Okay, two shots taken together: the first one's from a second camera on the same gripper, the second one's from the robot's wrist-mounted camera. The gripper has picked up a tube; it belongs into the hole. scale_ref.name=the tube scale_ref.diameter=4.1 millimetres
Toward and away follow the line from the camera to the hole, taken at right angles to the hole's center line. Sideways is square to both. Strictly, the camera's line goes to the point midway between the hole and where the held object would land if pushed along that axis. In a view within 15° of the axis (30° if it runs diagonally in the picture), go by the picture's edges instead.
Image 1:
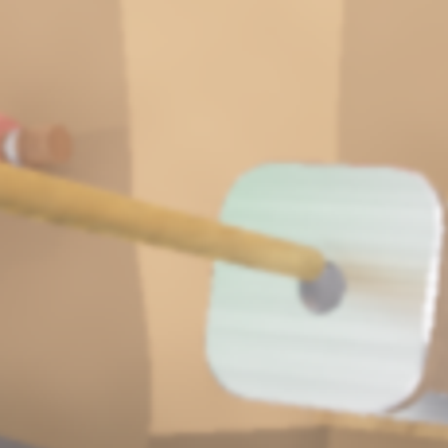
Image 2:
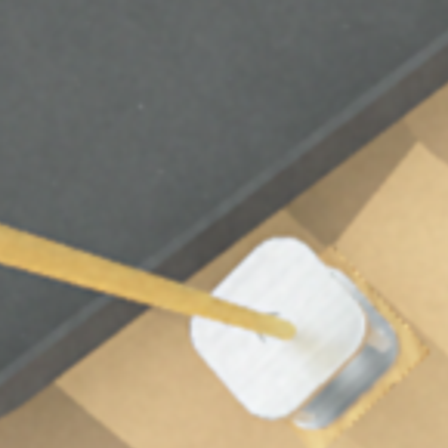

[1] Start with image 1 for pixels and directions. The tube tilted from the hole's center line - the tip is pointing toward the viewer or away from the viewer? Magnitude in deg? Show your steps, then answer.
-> If it were straight, the tube would be seen about 30° from end-on
It's seen about 25° from end-on
Its rear end leans 30 - 25 = 5° toward the viewer, so its tip points away from the viewer
So: 5° away
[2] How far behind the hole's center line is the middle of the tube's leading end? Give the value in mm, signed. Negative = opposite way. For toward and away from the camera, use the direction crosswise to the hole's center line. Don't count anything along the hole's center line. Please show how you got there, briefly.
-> Image 1: tip at (309, 264), hole at (321, 287)
Image 2: tip at (286, 330), hole at (271, 328)
Let g be the gap along the axis, d the offset away from image 1's camera, and s the offset downward in image 1
s ≈ -2.3 mm
In image 1 it looks 2.1 mm out along the axis: 0.49 g + 0.87 d + 0.01 s = 2.1
In image 2 it looks -2.8 mm out along the axis: 0.35 g - 0.48 d + 0.81 s = -2.8
Solving: g = 0.4 mm, d = 2.2 mm
So: 2.2
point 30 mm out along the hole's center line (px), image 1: (185, 254)
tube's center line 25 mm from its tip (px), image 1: (210, 239)
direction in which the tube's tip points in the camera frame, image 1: [0.44, 0.02, 0.90]
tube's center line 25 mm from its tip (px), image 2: (233, 314)
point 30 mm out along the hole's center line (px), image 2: (214, 301)
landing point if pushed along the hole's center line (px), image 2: (286, 331)
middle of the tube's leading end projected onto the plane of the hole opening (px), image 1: (310, 264)
